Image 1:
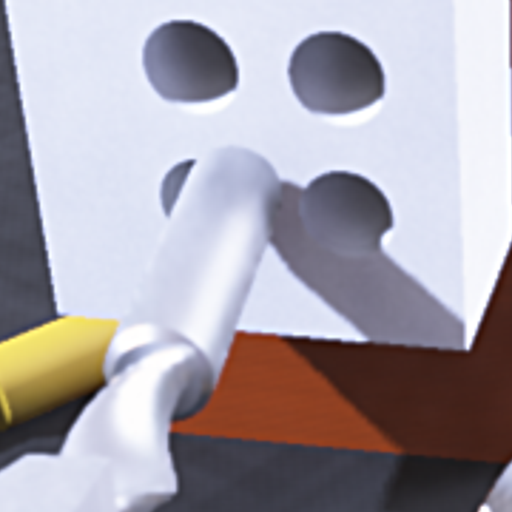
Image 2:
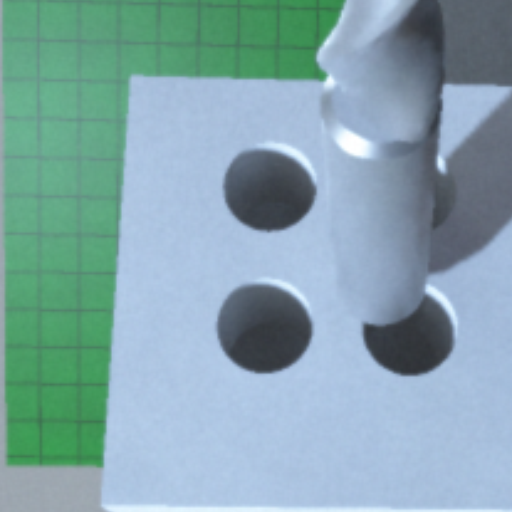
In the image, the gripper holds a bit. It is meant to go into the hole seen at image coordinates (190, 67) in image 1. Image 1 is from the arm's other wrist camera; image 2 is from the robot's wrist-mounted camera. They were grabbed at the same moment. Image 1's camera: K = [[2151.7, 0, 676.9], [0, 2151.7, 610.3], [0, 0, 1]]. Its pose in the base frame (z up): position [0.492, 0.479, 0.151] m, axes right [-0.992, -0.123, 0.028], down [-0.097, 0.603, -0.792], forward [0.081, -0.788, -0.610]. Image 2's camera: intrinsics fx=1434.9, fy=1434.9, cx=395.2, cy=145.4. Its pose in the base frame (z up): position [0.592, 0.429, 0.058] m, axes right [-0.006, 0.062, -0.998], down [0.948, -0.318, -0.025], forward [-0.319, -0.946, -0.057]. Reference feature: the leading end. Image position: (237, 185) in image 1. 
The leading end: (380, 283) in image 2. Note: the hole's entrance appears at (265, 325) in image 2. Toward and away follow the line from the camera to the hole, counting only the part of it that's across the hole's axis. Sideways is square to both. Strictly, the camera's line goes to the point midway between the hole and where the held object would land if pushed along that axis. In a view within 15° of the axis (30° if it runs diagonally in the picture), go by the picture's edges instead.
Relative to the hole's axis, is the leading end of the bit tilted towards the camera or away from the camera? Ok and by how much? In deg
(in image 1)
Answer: Away, 6°
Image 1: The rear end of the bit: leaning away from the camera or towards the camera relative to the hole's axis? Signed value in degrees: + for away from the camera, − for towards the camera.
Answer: -6
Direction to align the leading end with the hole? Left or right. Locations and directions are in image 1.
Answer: Left
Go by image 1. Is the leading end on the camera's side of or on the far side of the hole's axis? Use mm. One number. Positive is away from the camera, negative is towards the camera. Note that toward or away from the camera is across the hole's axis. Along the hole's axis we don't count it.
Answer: 7
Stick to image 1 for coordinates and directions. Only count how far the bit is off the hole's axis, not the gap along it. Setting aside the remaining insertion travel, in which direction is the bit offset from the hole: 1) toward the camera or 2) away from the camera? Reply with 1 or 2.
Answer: 2
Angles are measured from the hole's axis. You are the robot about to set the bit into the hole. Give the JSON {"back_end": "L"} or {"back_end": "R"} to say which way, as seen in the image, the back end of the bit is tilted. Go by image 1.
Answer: {"back_end": "R"}
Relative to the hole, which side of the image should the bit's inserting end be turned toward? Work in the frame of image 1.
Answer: Right
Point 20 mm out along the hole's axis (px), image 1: (125, 154)
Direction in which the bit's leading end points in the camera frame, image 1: [0.00, -0.57, 0.82]
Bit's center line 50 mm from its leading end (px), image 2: (381, 42)
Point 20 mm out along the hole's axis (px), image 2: (259, 281)
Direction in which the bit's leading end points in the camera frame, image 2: [-0.01, 0.43, 0.90]
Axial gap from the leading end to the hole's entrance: 2 mm
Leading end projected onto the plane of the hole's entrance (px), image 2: (379, 287)
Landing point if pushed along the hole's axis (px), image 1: (242, 177)
